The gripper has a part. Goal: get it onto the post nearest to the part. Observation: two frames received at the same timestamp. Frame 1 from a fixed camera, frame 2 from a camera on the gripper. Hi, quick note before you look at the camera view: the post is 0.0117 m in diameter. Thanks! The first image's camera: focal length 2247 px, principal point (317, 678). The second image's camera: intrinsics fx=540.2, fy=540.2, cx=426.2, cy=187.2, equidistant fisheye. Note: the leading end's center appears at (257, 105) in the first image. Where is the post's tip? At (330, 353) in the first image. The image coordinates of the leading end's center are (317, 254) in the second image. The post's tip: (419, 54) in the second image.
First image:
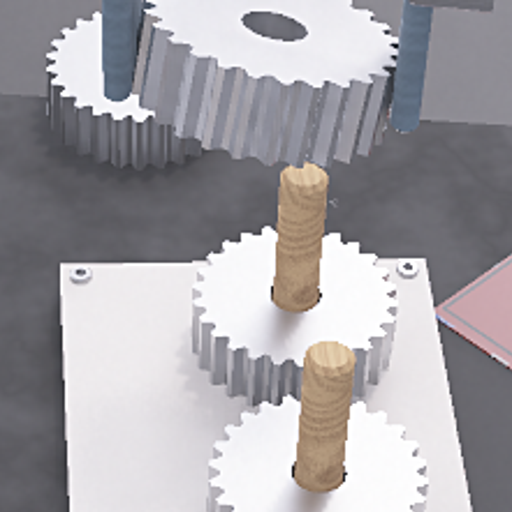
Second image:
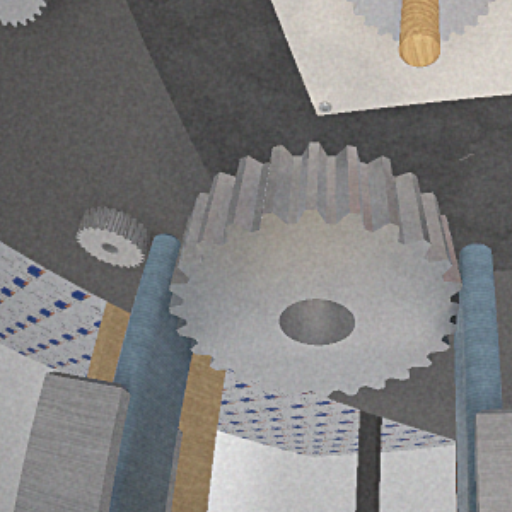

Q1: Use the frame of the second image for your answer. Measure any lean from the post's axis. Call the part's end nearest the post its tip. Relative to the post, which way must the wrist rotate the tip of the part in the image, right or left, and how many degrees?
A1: Right, 6 degrees
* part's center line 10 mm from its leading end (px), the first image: (267, 59)
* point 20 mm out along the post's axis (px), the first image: (336, 287)

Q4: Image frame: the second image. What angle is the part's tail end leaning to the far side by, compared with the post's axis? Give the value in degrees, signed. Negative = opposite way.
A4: -15

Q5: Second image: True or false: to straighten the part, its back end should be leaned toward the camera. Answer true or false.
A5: false
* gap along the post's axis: 65.4 mm
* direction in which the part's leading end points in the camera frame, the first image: [-0.21, 0.76, 0.61]
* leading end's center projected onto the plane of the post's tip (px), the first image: (245, 338)
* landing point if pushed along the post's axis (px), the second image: (349, 47)
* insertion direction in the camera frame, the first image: [-0.06, 0.61, 0.79]
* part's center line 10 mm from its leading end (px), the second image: (317, 292)
